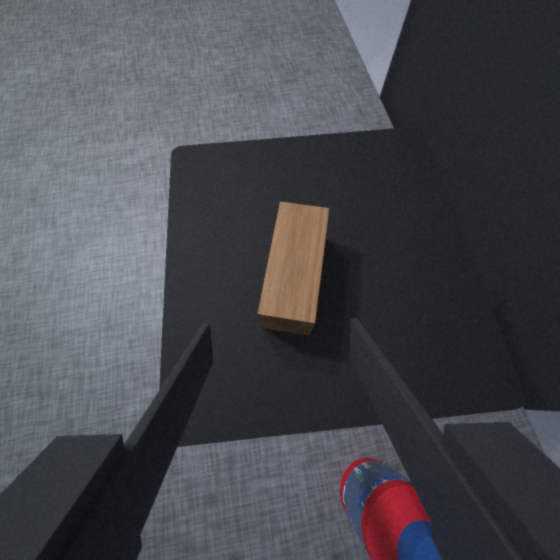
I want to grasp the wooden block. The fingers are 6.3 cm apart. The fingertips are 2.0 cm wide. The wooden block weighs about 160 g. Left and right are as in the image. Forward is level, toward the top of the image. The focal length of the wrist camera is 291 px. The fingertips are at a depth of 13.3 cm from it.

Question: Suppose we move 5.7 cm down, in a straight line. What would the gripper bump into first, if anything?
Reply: Nothing

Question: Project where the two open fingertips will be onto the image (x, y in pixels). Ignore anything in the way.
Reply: (232, 357) and (330, 354)

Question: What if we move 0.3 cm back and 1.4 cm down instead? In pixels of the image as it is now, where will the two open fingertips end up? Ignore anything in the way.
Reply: (218, 352) and (344, 348)

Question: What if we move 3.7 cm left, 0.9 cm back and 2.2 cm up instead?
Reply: (98, 357) and (266, 352)
